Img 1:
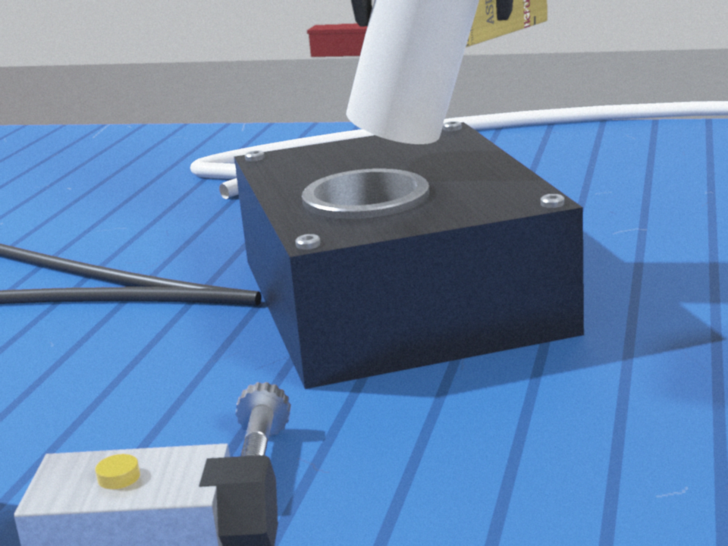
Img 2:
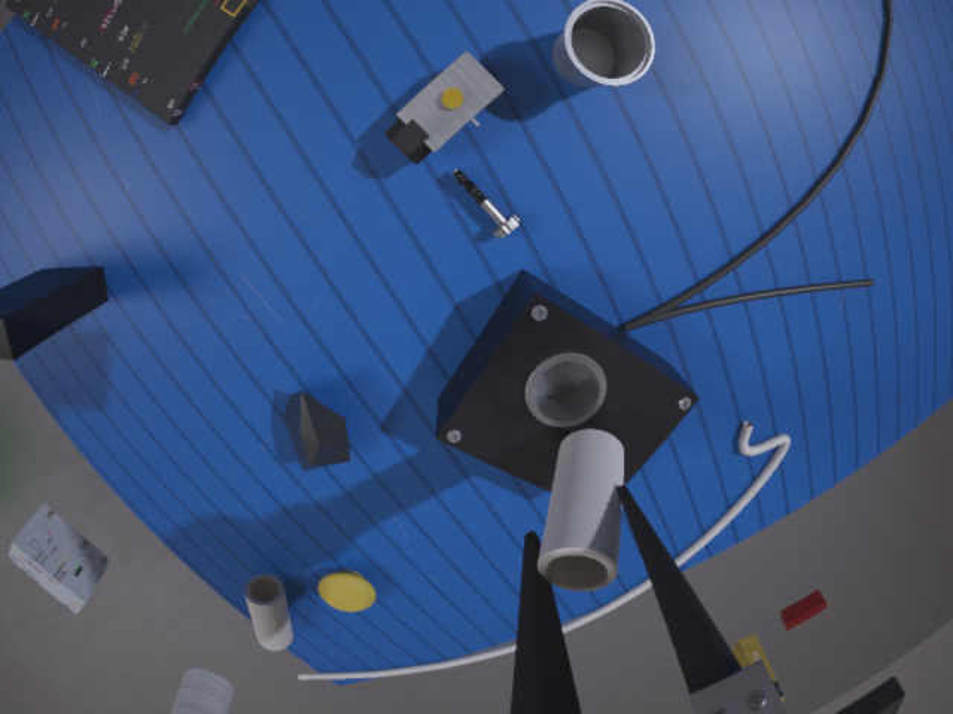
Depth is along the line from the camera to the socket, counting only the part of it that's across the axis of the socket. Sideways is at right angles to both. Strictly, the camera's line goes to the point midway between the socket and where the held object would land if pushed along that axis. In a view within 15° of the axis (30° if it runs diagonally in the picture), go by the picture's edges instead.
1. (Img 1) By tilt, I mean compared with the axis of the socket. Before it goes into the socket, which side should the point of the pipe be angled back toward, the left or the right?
It should be angled back toward the right.
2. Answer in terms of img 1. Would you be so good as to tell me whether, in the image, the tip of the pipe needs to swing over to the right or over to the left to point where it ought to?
It needs to swing 18° over to the right.
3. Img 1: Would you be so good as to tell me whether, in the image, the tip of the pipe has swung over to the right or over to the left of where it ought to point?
It has swung 18° over to the left.
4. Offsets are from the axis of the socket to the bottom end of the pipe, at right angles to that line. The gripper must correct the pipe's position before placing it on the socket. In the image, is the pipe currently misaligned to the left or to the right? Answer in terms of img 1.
To the right
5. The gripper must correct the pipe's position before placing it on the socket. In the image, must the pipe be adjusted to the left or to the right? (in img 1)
To the left
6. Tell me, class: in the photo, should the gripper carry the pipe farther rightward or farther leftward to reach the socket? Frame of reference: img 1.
It should carry it farther leftward.
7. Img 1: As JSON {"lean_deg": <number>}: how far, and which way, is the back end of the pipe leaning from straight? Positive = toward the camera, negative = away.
{"lean_deg": 5}
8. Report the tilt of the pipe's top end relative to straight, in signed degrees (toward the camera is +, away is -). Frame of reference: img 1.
+5°
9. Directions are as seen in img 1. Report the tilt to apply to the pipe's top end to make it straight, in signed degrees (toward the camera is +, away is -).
-5°
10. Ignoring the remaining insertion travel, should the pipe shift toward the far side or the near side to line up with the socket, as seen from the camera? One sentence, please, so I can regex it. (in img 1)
It should shift toward the near side.
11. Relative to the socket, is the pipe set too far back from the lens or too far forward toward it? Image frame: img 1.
Too far back from the lens, 23.4 mm.
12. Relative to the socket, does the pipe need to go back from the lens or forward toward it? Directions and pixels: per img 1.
Forward toward the lens, 23.4 mm.
